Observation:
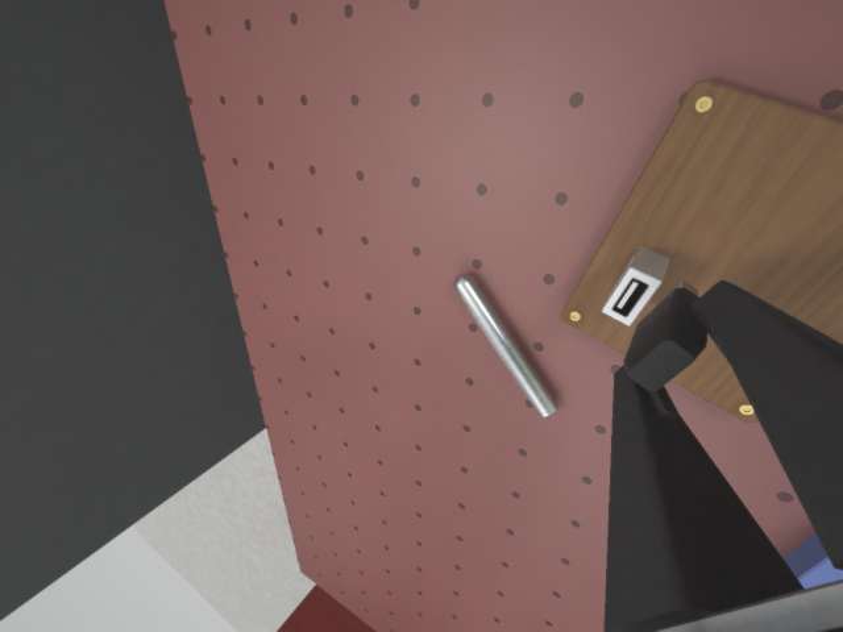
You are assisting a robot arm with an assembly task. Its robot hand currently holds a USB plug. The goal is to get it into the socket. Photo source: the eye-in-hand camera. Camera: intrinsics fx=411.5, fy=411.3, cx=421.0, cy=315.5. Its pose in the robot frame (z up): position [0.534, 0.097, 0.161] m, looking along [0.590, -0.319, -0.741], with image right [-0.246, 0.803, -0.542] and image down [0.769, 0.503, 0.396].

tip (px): (674, 300)
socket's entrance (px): (629, 297)
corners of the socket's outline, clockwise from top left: (632, 277), (649, 285), (626, 317), (611, 309)
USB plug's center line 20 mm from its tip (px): (668, 330)
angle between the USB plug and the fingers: 36°
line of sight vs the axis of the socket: 23°
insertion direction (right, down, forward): [0.54, -0.40, 0.74]
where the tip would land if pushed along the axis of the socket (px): (676, 294)
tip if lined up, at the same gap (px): (627, 303)
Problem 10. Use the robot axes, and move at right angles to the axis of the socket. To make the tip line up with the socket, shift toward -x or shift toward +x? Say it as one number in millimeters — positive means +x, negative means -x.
7.2
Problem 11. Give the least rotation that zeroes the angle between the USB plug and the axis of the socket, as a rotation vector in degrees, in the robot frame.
[0, 0, 0]
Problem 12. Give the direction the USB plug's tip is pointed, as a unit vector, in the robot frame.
[0.01, 0.00, -1.00]
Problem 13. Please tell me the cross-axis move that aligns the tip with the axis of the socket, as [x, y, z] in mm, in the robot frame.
[7.2, -9.9, 0.0]
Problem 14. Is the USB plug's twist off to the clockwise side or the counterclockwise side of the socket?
clockwise
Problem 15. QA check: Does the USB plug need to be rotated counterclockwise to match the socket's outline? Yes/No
Yes
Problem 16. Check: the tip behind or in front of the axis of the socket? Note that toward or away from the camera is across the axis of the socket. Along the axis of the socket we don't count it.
in front
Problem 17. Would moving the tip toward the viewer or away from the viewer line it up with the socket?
away
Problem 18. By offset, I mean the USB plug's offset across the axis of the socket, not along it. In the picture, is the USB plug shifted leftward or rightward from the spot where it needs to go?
It's shifted rightward.
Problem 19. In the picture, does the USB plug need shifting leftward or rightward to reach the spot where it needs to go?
It needs shifting leftward.
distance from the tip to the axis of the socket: 12.3 mm
